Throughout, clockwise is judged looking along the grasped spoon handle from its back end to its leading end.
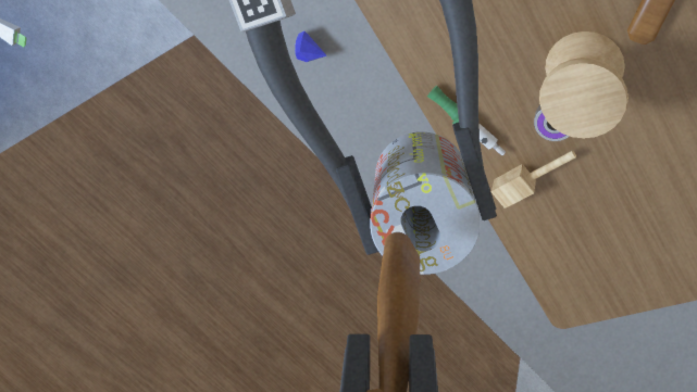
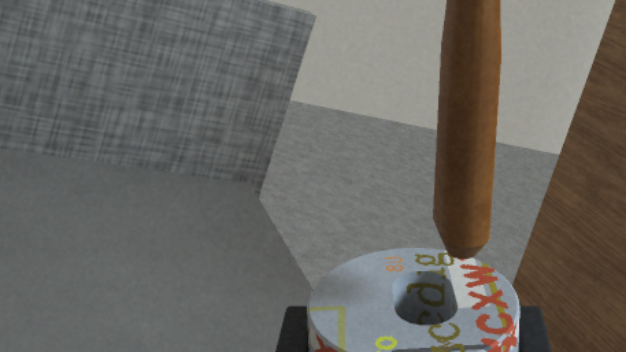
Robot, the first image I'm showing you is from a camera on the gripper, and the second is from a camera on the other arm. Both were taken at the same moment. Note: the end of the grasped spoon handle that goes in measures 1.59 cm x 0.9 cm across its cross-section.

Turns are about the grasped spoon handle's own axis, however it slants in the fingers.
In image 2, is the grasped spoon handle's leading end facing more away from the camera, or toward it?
Away
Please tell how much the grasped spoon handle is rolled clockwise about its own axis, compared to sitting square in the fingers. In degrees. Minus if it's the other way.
-28.4
